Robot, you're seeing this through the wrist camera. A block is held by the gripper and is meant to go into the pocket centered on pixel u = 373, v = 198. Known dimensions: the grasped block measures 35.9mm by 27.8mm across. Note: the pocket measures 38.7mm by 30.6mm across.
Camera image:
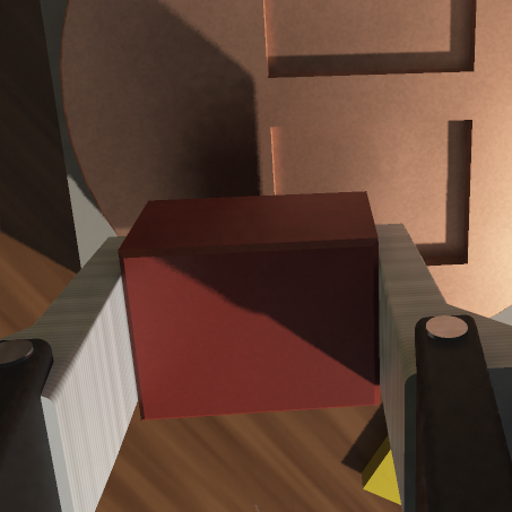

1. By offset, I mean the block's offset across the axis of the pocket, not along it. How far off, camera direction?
5 mm too far from the camera.

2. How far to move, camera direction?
5 mm toward the camera.

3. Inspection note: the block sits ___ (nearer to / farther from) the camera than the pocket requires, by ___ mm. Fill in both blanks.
Farther from, 5 mm

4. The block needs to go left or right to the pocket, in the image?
Right

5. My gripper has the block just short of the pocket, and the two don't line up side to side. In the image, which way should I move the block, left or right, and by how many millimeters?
Right, 21 mm
